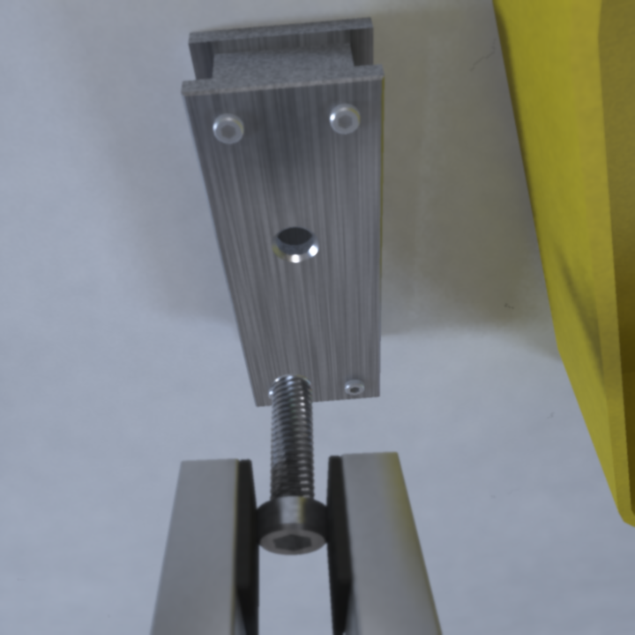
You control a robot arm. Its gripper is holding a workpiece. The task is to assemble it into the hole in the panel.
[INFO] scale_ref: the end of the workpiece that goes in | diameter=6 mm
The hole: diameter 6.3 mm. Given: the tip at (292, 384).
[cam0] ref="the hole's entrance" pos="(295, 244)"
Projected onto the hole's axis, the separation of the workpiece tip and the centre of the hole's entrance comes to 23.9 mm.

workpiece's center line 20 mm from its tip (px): (292, 513)
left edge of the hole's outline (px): (276, 245)
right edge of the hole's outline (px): (314, 244)
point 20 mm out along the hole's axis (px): (299, 338)
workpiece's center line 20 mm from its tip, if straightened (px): (296, 512)
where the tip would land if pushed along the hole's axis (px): (287, 271)
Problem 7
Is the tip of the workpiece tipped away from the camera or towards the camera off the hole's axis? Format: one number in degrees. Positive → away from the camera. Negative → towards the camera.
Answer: -0.8
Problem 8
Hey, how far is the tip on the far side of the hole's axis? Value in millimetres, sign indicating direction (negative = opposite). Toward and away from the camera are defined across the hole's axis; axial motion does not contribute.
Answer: 6.0
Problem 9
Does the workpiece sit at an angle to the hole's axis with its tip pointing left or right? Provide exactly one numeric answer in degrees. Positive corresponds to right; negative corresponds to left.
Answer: 1.6
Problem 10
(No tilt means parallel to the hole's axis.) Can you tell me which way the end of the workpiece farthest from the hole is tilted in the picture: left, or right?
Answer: Left
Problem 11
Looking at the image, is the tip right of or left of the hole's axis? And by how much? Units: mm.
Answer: left, 1.4 mm
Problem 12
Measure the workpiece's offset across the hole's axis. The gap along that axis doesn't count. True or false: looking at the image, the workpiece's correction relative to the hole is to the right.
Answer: True
